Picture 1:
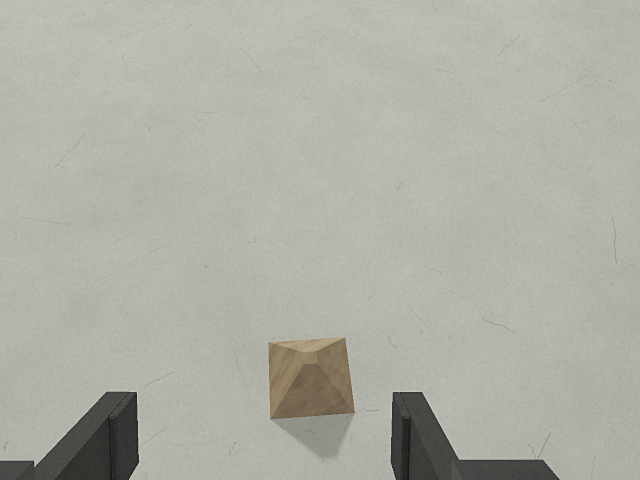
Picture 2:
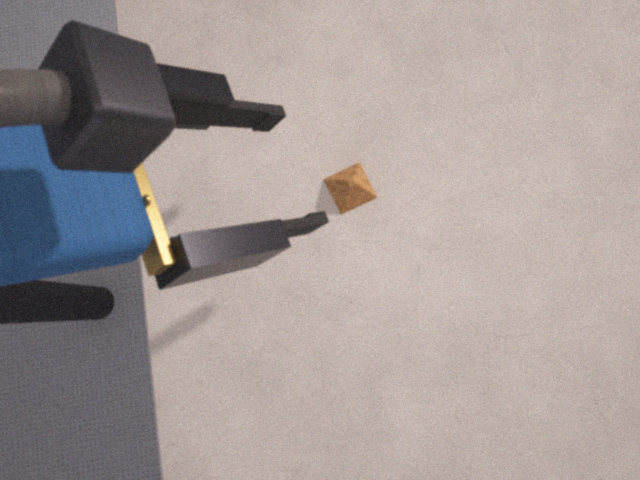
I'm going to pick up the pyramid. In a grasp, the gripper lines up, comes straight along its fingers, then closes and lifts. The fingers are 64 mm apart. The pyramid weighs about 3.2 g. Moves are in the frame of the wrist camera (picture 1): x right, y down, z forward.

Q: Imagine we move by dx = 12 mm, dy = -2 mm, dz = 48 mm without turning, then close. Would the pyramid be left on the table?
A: Yes.

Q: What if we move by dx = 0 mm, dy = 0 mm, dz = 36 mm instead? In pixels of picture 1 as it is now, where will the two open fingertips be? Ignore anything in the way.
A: (177, 387) and (376, 387)

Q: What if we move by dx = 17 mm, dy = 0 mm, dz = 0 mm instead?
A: (205, 427) and (457, 427)

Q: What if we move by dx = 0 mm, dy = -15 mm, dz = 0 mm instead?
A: (138, 366) and (391, 366)

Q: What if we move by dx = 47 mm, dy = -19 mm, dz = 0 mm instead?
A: (326, 351) and (575, 352)
